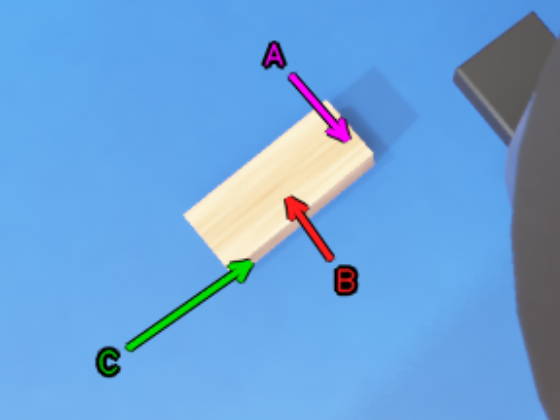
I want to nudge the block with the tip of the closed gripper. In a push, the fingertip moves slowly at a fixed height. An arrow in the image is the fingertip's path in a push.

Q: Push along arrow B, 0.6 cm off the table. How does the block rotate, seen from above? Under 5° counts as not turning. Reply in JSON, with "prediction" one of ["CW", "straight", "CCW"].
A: {"prediction": "straight"}
